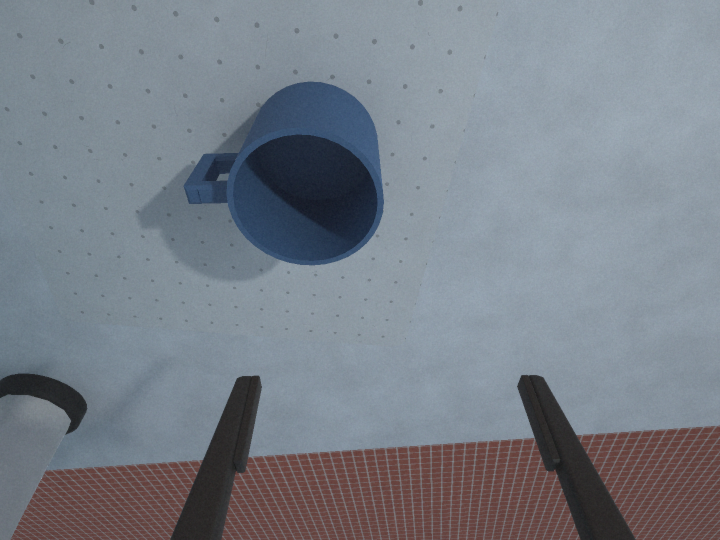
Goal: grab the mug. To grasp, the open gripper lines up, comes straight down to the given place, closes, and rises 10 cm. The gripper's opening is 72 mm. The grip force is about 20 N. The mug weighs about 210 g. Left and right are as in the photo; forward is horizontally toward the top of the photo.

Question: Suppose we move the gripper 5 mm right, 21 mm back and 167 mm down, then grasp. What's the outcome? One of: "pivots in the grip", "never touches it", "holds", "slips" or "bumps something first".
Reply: holds

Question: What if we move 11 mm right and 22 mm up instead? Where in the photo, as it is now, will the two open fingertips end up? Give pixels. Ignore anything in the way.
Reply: (291, 457) and (590, 456)
